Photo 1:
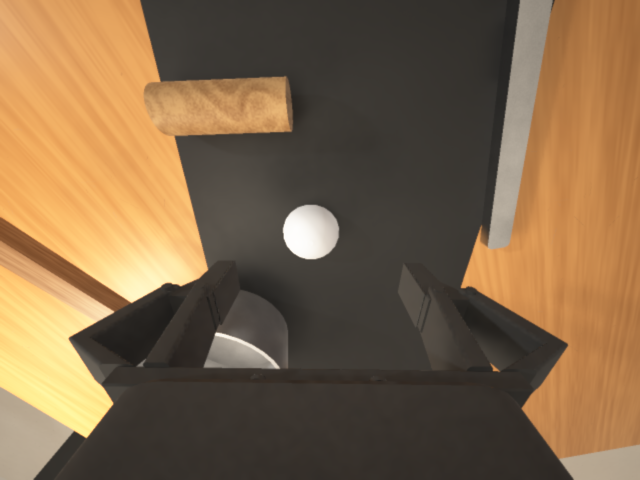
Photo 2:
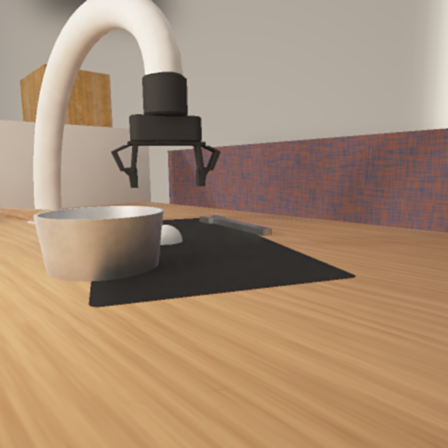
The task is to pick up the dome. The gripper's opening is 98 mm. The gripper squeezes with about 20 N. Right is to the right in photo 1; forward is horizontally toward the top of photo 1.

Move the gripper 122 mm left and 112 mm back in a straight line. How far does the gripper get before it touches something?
All the way
